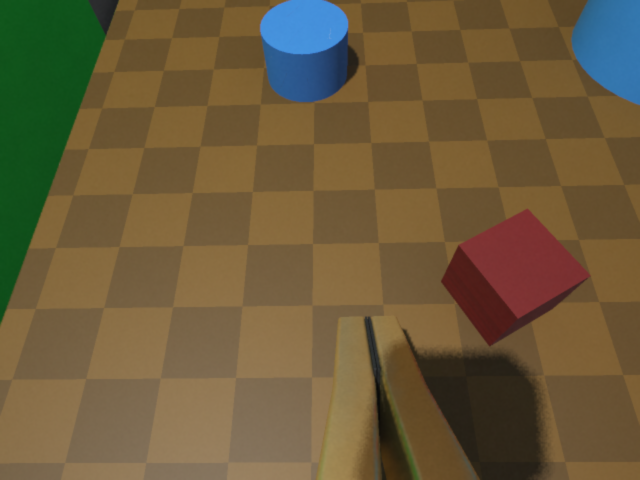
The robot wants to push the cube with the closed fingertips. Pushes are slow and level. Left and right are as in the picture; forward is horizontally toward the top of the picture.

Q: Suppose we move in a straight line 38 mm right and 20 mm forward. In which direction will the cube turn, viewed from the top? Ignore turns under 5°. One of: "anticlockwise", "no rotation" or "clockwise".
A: no rotation
